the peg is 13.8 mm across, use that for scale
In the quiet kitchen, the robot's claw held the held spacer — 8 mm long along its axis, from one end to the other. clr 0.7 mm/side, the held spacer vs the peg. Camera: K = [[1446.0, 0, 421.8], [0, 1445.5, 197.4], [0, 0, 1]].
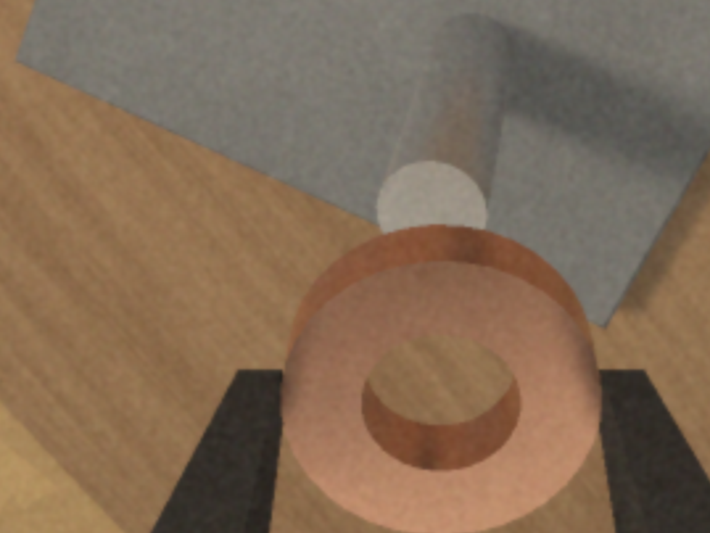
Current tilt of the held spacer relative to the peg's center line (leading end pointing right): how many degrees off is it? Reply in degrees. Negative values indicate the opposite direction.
-7
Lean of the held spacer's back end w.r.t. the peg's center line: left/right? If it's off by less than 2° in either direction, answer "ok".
right
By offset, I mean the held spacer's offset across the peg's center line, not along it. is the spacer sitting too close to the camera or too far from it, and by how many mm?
too close to the camera, 2.3 mm
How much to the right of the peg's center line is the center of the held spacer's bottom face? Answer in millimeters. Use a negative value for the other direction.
4.7
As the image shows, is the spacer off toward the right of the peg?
Yes
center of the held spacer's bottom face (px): (440, 360)
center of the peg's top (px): (431, 212)
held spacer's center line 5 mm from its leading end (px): (440, 387)
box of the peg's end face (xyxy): [376, 161, 486, 261]
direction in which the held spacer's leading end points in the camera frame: [0.00, -0.41, 0.91]
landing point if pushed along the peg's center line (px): (471, 204)
